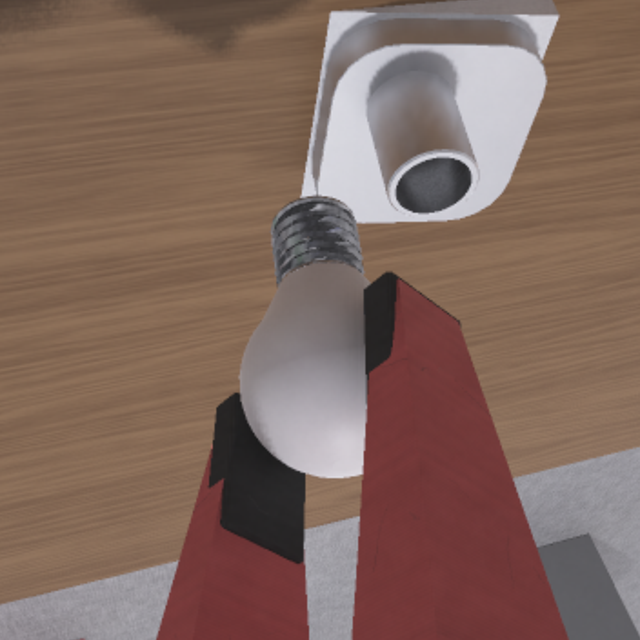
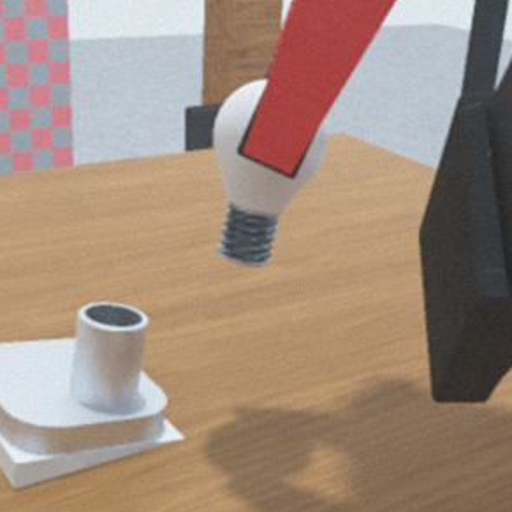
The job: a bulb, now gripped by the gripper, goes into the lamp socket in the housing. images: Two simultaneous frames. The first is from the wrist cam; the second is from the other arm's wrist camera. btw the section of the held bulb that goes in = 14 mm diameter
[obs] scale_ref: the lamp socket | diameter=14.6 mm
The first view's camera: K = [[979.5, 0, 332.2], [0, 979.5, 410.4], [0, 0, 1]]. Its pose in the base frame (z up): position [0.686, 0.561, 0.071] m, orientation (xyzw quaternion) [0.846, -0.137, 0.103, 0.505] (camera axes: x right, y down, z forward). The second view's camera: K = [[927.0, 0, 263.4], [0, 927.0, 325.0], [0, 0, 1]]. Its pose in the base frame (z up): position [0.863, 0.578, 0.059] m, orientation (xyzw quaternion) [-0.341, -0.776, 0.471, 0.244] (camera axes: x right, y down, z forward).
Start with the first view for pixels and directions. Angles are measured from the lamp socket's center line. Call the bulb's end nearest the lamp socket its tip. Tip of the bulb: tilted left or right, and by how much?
Right by 3°
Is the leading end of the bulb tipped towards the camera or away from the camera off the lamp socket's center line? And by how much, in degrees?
Away, 1°
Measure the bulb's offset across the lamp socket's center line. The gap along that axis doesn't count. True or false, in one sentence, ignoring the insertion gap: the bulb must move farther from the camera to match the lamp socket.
True, it must move farther from the camera.
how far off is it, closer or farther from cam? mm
closer, 20 mm
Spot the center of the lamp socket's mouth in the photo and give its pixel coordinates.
(433, 186)
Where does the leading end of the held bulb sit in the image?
(313, 223)
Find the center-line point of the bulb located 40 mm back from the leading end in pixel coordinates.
(342, 438)
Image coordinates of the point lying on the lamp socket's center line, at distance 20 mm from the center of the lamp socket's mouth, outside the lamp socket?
(458, 269)
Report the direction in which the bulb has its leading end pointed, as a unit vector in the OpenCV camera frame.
[-0.11, -0.85, 0.52]
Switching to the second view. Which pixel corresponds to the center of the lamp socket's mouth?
(113, 315)
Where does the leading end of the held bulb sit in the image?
(242, 258)
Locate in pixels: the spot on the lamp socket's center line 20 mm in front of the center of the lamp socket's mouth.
(124, 239)
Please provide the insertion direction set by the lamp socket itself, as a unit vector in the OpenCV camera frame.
[-0.18, 0.92, 0.35]
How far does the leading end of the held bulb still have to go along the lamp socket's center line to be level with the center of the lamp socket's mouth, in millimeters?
19 mm
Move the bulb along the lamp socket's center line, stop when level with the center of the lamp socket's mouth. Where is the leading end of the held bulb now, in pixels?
(229, 327)
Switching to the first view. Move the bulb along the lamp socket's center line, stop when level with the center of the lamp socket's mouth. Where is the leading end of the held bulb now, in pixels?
(295, 140)
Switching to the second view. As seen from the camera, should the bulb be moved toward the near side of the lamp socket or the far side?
near
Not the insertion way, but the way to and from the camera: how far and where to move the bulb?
5 mm closer to the camera
